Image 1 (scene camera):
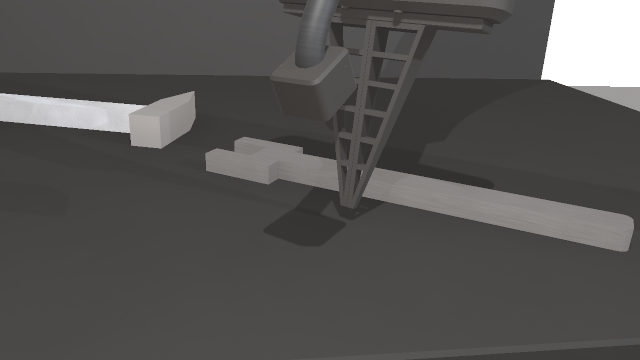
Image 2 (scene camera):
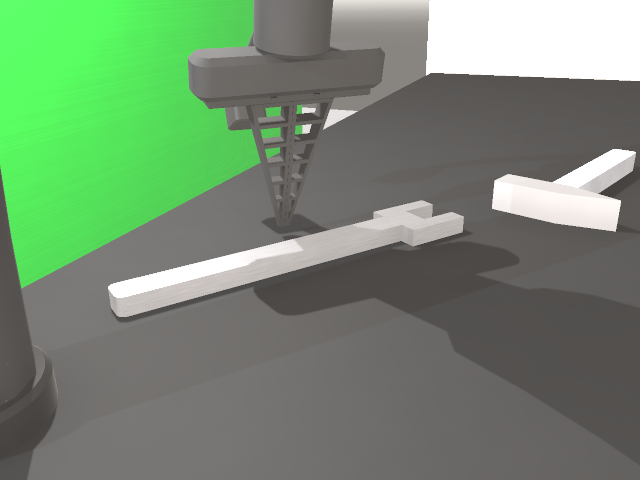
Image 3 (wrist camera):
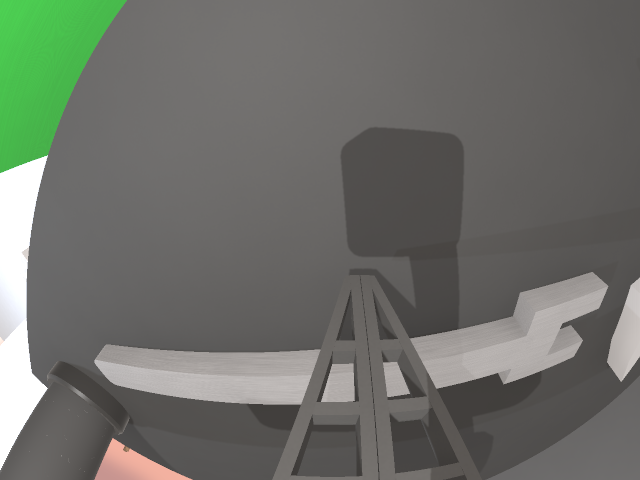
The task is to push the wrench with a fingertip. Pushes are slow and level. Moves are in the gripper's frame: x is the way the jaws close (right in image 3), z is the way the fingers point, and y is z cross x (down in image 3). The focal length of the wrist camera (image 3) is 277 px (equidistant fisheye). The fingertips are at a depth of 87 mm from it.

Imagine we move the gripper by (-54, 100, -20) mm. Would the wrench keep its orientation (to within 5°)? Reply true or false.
false

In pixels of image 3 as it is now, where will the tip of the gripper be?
(250, 419)

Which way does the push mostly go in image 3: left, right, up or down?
down

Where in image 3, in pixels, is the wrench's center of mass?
(363, 373)

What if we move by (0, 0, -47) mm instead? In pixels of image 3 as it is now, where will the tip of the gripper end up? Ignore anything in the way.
(371, 428)

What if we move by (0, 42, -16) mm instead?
(352, 380)

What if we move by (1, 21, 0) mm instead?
(358, 318)

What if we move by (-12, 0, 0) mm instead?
(321, 279)
